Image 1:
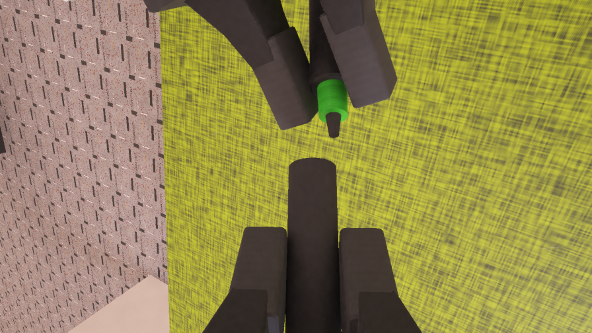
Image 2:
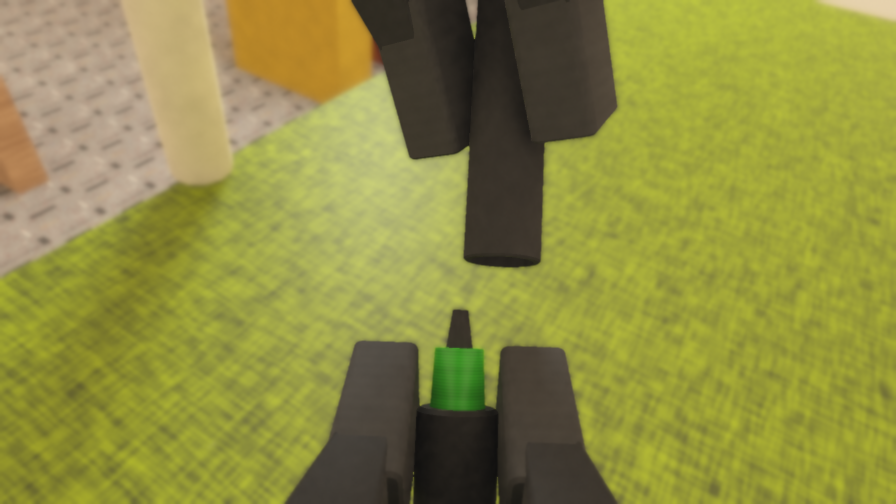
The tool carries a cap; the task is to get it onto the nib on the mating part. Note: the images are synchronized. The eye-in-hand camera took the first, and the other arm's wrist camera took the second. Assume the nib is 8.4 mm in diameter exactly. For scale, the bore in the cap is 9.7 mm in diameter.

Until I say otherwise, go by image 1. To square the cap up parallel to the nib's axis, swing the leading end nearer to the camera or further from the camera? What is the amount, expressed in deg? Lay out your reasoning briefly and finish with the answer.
If it were straight, the cap would be seen about 66° from end-on
It's seen about 68° from end-on
Its rear end leans 68 - 66 = 2° further from the camera, so its leading end points nearer to the camera
Final answer: Further, 2°
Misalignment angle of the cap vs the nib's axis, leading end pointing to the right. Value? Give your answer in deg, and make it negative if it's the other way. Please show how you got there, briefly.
Leading end at (312, 166)
30 mm back along its center line: (312, 291)
If it were straight, that would be at (313, 290)
The difference has a component of 1.0 px to the left
At about 4.51 px/mm, that's 1.0 / 4.51 = 0.2 mm
Its rear end leans asin(0.2 / 30) = 0° that way
Final answer: 0
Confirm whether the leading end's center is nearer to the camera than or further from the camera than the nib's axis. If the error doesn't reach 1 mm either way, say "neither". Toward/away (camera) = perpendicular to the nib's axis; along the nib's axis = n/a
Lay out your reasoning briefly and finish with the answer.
Image 1: leading end at (312, 166), nib at (334, 135)
Image 2: leading end at (501, 261), nib at (460, 309)
Let g be the gap along the axis, d the offset away from image 1's camera, and s the offset to the right in image 1
s ≈ -5.7 mm
In image 1 it looks 7.6 mm out along the axis: 0.87 g + 0.48 d + 0.02 s = 7.6
In image 2 it looks 7.5 mm out along the axis: 1.0 g - 0.04 d - 0.02 s = 7.5
Solving: g = 7.5 mm, d = 2.5 mm
Final answer: Further
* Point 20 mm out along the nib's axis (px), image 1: (336, 210)
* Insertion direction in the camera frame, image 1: [0.01, -0.91, 0.41]
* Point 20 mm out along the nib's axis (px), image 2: (464, 182)
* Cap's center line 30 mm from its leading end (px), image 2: (509, 80)
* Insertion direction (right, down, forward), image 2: [-0.03, 0.99, -0.14]
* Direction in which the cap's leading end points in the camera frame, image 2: [-0.06, 0.98, -0.18]
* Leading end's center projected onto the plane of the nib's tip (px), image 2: (500, 310)
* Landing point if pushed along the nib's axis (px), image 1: (312, 140)
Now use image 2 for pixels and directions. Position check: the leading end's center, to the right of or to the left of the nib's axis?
Right
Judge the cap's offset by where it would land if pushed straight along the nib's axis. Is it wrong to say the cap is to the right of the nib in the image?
No
